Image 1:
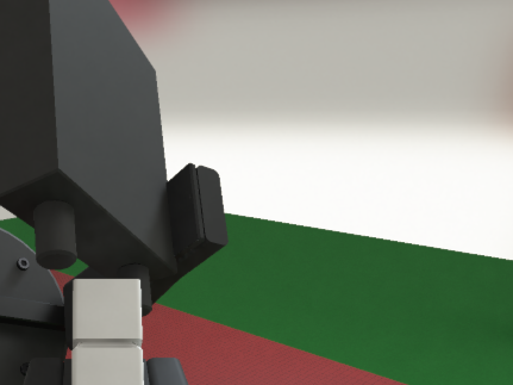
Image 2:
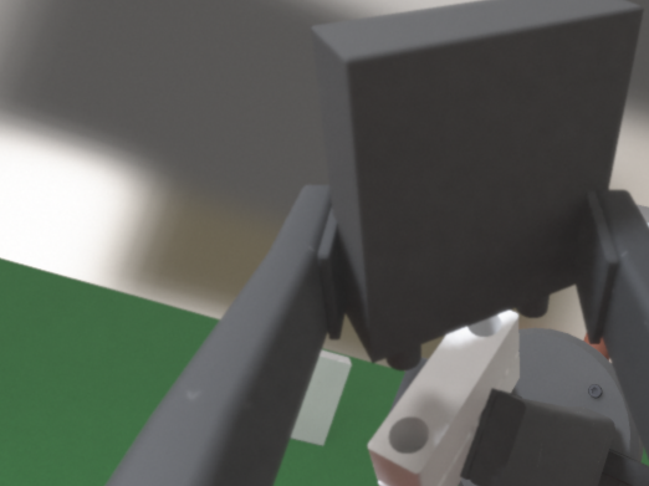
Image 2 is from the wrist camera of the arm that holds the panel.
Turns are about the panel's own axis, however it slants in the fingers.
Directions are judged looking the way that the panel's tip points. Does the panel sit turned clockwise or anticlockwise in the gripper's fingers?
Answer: anticlockwise
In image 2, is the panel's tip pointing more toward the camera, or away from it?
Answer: away
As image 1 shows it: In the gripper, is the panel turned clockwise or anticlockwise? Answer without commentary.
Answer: clockwise
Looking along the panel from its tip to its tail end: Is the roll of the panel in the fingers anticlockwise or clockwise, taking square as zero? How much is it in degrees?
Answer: clockwise, 29 degrees
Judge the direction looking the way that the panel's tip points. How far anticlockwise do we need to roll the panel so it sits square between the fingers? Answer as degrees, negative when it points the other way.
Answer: -29
